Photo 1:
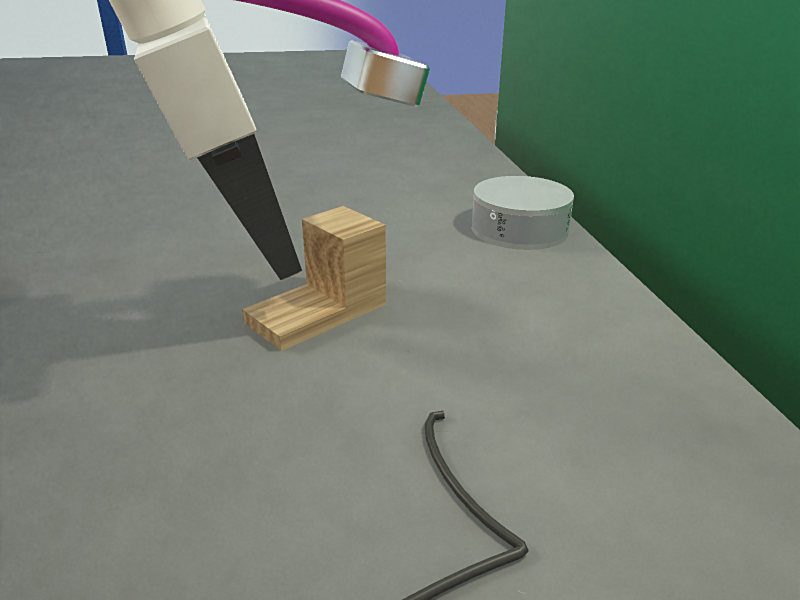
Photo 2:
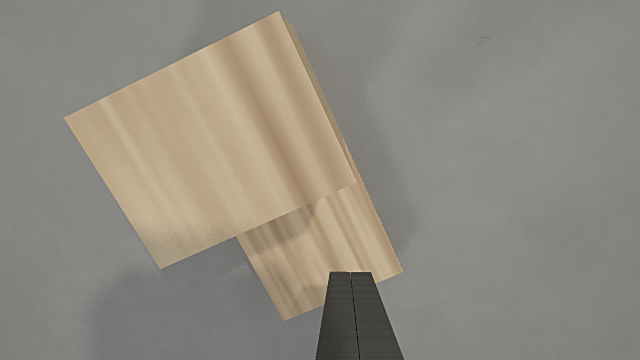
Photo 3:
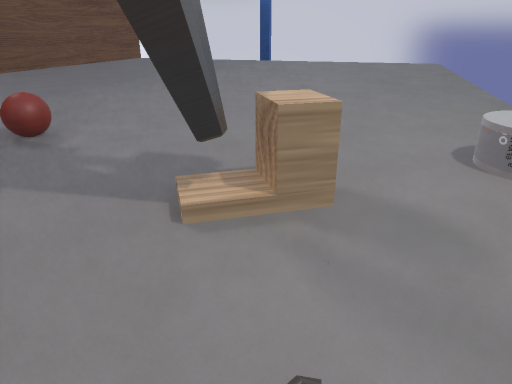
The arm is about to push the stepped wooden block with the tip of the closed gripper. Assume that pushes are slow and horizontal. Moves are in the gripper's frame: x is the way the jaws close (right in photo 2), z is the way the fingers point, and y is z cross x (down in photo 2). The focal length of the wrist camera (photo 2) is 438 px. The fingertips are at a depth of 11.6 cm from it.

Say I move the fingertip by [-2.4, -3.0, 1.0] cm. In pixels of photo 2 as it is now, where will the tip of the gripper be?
[254, 170]

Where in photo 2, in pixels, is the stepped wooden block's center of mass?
[257, 151]

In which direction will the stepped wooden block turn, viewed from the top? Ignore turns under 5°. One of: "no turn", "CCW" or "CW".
no turn

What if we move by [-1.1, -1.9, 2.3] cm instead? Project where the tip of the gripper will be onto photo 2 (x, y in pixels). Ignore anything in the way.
[307, 178]

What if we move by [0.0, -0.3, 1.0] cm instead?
[346, 250]
